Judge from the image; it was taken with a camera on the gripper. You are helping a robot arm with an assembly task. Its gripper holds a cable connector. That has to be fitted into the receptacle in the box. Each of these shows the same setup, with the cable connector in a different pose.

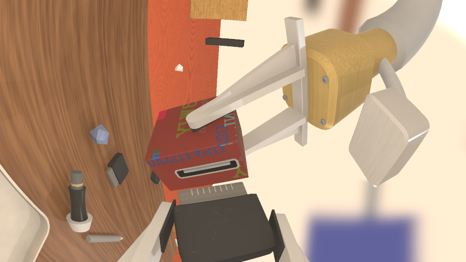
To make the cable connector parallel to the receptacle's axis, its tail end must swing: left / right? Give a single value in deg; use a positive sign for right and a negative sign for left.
-11.7

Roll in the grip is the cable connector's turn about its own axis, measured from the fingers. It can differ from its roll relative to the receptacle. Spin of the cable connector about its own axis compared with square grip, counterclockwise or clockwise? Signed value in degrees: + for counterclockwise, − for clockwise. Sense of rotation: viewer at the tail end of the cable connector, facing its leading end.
+1.1

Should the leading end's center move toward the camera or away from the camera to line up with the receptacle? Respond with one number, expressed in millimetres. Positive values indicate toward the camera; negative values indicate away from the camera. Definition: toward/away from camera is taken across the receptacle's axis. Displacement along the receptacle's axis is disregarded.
+0.2

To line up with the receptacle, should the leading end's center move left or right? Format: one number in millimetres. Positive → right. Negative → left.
-2.5
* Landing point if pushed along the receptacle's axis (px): (211, 169)
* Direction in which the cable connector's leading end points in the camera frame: [-0.27, -0.61, 0.74]
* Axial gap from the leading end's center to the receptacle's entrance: 12.4 mm

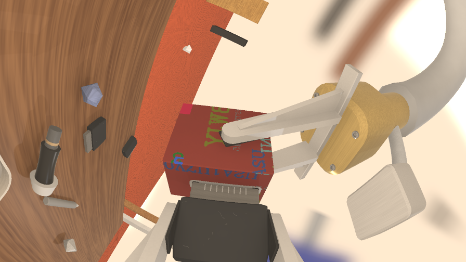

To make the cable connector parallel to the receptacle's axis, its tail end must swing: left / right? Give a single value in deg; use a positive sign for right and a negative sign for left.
0.0

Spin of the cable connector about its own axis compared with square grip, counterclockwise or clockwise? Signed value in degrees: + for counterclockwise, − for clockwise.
0.0

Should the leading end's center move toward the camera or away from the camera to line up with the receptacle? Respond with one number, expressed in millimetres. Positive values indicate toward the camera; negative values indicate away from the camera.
0.0

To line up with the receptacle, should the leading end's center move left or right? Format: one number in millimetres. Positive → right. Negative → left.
0.0
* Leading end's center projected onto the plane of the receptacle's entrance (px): (225, 188)
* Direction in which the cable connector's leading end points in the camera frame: [0.05, -0.70, 0.72]
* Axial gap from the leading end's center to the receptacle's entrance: 0.2 mm

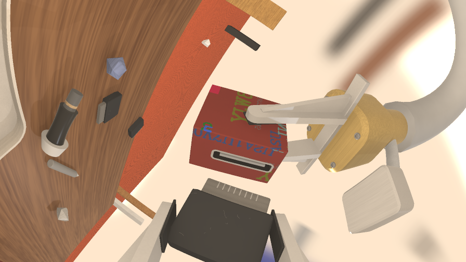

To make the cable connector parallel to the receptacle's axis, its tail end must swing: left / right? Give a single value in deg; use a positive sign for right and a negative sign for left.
+11.4

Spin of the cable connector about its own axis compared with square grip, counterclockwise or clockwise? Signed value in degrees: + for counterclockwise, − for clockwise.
+2.0

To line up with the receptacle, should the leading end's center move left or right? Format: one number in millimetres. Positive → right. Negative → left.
-0.2
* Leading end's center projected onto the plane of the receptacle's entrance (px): (242, 161)
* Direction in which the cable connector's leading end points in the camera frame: [0.34, -0.61, 0.72]
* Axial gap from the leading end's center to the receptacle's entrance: 19.0 mm

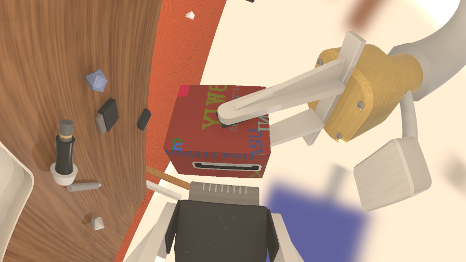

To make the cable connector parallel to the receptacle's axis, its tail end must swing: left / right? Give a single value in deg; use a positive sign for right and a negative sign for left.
0.0

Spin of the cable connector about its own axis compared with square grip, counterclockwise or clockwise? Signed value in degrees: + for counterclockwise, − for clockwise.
-0.1

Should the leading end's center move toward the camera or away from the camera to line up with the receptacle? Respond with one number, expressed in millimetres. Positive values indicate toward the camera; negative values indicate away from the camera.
-2.4

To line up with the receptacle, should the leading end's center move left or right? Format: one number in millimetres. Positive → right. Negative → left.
+0.2
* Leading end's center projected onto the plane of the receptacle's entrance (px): (226, 164)
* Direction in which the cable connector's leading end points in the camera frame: [0.05, -0.83, 0.55]
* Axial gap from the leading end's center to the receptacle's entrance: 11.4 mm

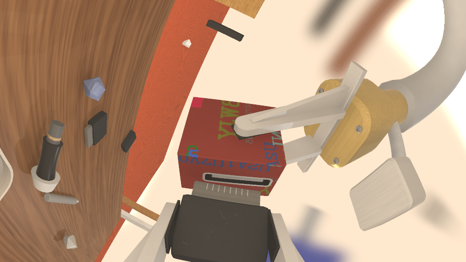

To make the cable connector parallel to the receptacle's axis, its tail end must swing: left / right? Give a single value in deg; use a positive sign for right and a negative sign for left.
+3.5

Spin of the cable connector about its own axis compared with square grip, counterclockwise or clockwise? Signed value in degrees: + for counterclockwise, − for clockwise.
-2.0

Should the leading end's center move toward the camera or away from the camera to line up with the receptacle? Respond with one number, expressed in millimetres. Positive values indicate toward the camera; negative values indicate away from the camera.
+1.1

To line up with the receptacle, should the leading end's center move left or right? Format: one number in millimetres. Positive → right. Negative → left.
+5.1
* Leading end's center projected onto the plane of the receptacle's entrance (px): (227, 181)
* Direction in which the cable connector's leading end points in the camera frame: [0.09, -0.66, 0.74]
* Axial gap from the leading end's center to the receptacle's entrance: 4.7 mm

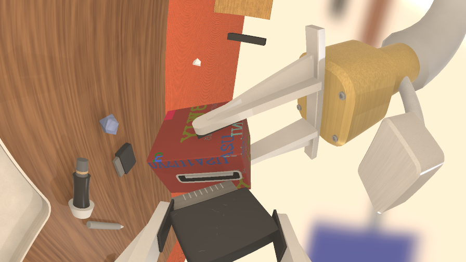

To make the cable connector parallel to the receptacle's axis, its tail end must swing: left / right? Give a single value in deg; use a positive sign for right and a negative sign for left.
-29.0

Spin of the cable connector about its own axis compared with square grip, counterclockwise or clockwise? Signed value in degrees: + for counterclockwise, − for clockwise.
+4.0

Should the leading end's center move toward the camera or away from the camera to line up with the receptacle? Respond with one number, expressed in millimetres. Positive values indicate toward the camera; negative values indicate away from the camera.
+0.9

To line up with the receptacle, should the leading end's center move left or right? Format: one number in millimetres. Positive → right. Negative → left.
+1.9
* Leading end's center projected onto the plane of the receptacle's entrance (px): (204, 177)
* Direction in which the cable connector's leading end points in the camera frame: [-0.48, -0.47, 0.74]
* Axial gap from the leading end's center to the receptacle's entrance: 8.8 mm

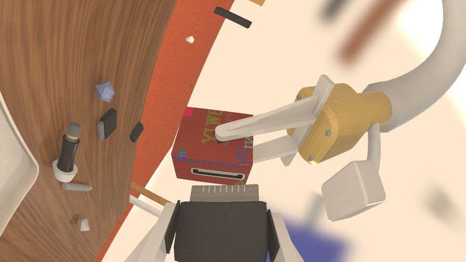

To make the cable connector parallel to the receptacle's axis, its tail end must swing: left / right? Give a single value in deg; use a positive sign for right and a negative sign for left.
-1.4

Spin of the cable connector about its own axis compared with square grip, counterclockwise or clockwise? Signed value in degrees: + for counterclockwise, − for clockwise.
+14.4

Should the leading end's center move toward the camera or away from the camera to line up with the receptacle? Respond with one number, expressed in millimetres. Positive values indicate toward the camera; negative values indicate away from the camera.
-27.3

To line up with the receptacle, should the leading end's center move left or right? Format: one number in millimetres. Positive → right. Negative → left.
-4.7
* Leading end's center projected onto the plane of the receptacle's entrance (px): (228, 150)
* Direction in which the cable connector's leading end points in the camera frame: [0.04, -0.75, 0.66]
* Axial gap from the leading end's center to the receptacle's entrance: 22.0 mm
